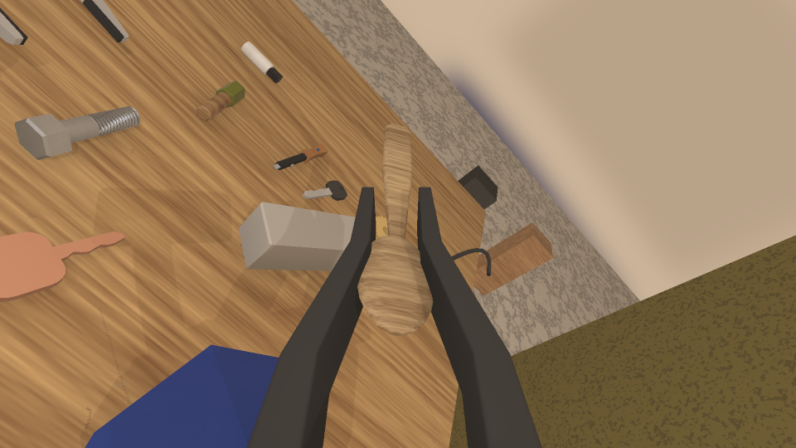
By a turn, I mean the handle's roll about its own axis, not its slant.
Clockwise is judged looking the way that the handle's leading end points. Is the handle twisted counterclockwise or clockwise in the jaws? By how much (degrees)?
clockwise, 18 degrees
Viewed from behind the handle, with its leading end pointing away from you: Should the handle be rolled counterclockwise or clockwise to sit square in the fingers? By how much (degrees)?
counterclockwise, 18 degrees
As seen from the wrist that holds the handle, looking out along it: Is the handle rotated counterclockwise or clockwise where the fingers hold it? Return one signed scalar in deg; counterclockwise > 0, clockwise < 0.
-18
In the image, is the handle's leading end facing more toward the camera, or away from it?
away
